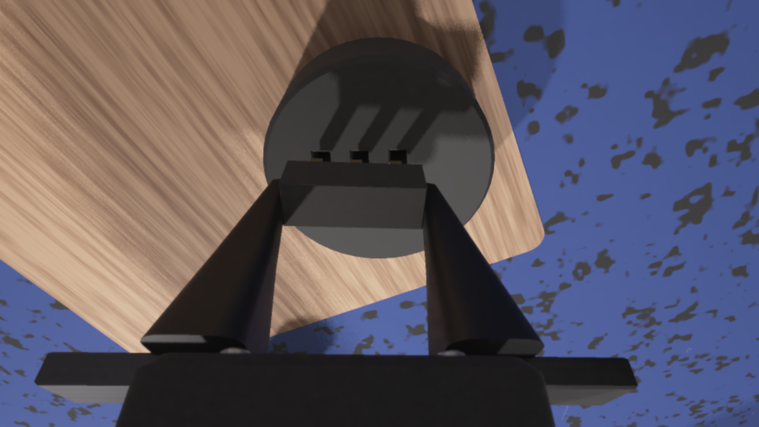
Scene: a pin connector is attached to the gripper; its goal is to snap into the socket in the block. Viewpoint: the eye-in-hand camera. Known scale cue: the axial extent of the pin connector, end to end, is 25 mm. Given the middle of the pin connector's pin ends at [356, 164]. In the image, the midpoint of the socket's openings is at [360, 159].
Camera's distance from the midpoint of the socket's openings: 12.9 cm
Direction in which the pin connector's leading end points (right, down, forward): [-0.02, -0.54, 0.84]
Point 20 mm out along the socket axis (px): [357, 194]
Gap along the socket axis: 3 mm
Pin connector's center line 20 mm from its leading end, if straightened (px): [352, 201]
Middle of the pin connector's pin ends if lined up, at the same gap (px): [360, 163]
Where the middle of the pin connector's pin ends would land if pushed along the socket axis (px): [356, 160]
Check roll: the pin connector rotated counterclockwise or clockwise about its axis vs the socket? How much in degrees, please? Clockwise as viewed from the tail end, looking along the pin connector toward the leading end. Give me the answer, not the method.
Clockwise, 4 degrees
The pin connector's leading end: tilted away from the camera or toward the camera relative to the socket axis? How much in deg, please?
Away, 3 degrees
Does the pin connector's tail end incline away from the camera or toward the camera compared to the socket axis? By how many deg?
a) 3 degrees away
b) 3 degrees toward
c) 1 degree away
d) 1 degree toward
b
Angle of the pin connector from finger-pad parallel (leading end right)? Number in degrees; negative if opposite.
0
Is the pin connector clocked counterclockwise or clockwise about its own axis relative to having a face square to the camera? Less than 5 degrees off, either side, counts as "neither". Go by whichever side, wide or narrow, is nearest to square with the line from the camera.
neither
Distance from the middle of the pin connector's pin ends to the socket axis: 1 mm
